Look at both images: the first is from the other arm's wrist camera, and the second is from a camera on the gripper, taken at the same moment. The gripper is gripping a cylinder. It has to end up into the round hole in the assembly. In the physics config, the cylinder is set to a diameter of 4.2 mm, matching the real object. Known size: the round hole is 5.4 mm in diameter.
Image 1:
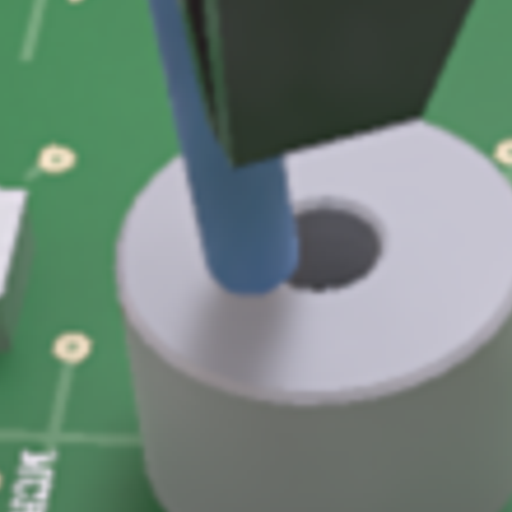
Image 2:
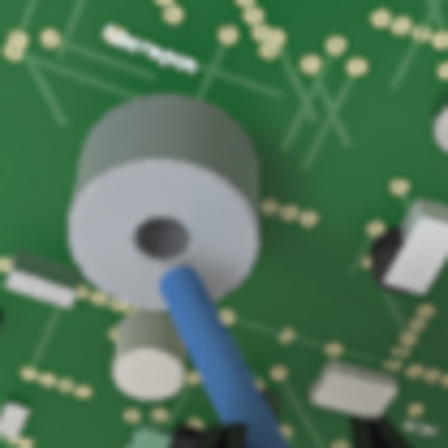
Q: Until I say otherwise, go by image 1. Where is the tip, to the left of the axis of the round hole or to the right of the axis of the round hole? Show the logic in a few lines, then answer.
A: Tip at (250, 252), round hole at (321, 243)
Gap along the axis ≈ 2.1 mm
Pushed straight in, it lands at (254, 285)
Its miss has a component of 70.8 px to the left
Scale that way ≈ 22.08 px/mm
Offset = 70.8 / 22.08 = 3.2 mm
Answer: left
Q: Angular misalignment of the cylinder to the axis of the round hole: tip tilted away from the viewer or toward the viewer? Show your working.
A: If it were straight, the cylinder would be seen about 45° from end-on
It's seen about 24° from end-on
Its back end leans 45 - 24 = 21° toward the viewer, so its tip points away from the viewer
Answer: away
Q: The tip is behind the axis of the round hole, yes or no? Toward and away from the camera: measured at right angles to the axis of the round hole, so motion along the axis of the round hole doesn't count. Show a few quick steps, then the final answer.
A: Image 1: tip at (250, 252), round hole at (321, 243)
Image 2: tip at (179, 282), round hole at (163, 240)
Let g be the gap along the axis, d the offset away from image 1's camera, and s the offset to the right in image 1
s ≈ -3.2 mm
In image 1 it looks -0.1 mm out along the axis: 0.71 g + 0.7 d + 0.01 s = -0.1
In image 2 it looks 1.9 mm across the axis (right is positive): -0.99 d + 0.1 s = 1.9
Solving: g = 2.1 mm, d = -2.2 mm
Answer: no
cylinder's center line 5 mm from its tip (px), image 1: (242, 205)
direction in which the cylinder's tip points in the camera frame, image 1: [0.06, 0.32, 0.94]
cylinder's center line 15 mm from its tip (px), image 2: (232, 387)
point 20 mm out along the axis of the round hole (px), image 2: (151, 375)
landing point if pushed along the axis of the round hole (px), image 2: (179, 269)
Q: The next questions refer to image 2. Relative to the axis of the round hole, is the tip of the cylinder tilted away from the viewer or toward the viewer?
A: toward
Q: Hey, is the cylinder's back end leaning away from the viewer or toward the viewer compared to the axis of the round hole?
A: away
